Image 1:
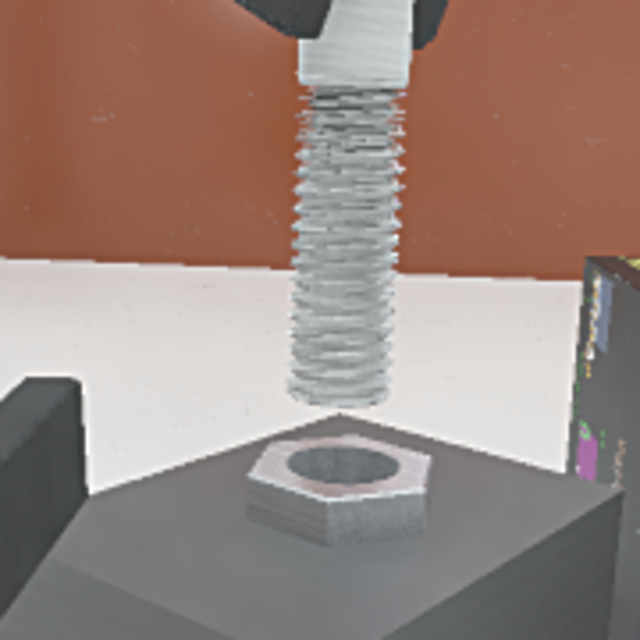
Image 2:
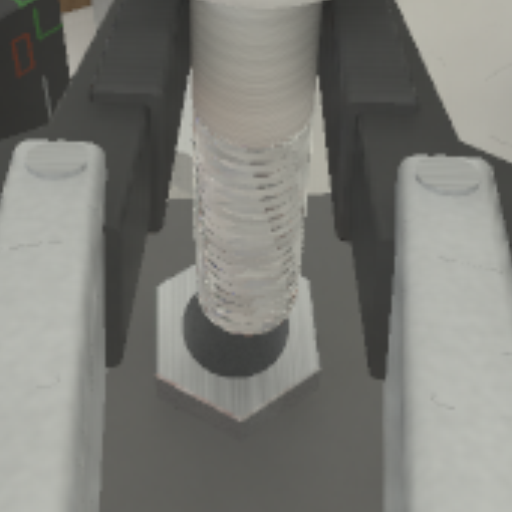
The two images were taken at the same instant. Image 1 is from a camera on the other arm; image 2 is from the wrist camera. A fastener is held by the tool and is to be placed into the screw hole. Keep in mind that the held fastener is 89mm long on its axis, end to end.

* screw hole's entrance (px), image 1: [343, 464]
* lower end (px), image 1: [338, 394]
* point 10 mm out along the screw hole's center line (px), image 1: [346, 400]
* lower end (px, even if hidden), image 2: [247, 288]
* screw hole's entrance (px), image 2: [235, 324]
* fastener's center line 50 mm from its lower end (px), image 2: [253, 73]
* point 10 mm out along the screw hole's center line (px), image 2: [236, 292]
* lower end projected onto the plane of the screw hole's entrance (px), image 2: [246, 325]
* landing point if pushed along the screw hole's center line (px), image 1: [334, 466]
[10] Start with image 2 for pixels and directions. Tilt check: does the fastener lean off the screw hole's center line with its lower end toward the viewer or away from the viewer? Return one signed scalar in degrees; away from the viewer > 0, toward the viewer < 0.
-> 0
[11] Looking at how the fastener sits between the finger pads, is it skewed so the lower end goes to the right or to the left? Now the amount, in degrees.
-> 0°
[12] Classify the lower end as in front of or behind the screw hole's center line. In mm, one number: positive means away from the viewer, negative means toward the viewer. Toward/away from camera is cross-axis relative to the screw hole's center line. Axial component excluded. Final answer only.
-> 0
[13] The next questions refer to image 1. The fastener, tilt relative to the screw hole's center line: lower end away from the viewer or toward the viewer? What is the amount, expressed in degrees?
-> 0°
